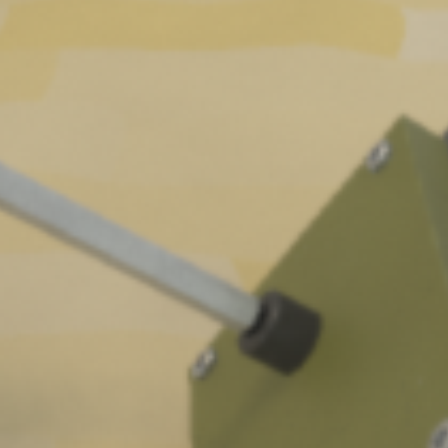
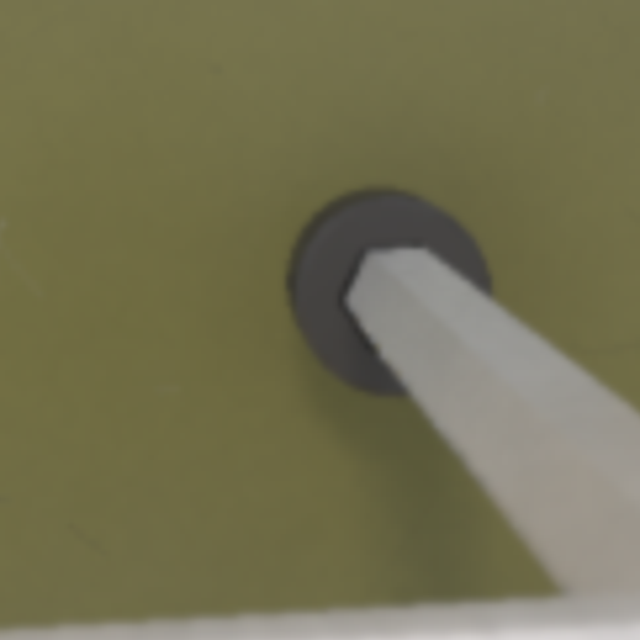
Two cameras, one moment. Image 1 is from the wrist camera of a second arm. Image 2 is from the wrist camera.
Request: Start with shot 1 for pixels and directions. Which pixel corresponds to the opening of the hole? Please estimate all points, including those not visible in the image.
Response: [256, 320]

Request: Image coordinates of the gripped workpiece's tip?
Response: [250, 316]

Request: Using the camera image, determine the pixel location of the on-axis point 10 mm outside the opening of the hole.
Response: [194, 288]

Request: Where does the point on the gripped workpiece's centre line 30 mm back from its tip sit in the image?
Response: [55, 214]

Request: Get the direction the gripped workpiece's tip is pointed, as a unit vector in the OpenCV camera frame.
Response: [0.76, 0.48, 0.43]

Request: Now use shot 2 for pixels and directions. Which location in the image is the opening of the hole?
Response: [395, 297]

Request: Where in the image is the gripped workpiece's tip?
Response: [398, 297]

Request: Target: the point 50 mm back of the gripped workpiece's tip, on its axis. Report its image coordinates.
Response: [565, 466]

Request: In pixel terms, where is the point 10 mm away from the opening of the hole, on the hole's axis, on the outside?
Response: [418, 319]

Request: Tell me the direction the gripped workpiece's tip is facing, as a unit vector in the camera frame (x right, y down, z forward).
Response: [0.01, 0.13, 0.99]

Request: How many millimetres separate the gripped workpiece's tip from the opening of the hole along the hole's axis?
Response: 1.1 mm

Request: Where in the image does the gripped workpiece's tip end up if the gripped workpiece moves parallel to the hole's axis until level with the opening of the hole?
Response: [396, 294]

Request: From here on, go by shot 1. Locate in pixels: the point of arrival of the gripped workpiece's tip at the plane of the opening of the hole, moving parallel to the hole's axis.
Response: [257, 320]
